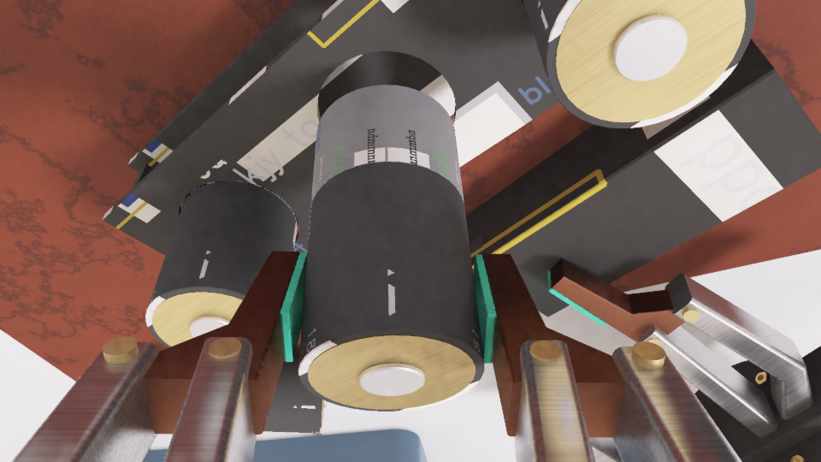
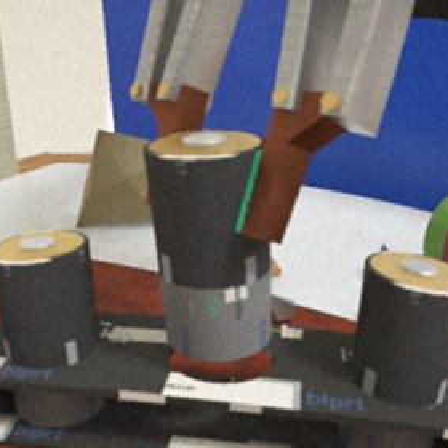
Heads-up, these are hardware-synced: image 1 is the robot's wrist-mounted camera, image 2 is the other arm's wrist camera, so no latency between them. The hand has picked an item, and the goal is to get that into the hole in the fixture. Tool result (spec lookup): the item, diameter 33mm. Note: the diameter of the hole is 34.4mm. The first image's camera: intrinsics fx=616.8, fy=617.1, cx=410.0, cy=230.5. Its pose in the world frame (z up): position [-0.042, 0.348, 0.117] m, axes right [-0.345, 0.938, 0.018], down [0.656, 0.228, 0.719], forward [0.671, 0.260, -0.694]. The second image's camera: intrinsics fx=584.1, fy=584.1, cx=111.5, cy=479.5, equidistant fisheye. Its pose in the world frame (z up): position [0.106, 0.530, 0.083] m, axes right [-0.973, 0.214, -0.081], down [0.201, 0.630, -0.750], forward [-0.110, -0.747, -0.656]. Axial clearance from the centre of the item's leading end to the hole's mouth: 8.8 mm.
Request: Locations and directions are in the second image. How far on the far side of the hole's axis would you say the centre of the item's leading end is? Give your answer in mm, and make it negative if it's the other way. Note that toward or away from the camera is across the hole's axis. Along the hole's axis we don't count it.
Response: -0.7

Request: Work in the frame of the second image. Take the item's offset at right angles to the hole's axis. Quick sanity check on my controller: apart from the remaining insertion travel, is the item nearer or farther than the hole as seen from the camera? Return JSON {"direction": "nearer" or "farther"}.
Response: {"direction": "nearer"}

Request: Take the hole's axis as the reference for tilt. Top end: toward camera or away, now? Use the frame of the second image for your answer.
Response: toward
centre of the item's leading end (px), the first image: (386, 139)
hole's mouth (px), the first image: (386, 113)
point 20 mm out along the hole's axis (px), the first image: (385, 165)
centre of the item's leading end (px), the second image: (218, 333)
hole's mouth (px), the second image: (220, 356)
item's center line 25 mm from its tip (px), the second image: (214, 261)
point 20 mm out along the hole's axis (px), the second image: (221, 299)
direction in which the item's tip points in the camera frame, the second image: [0.15, 0.70, 0.70]
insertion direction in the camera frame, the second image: [0.08, 0.75, 0.66]
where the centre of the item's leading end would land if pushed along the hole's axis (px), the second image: (218, 357)
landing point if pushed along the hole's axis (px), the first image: (386, 117)

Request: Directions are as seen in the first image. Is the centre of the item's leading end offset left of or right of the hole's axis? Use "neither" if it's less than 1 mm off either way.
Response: neither
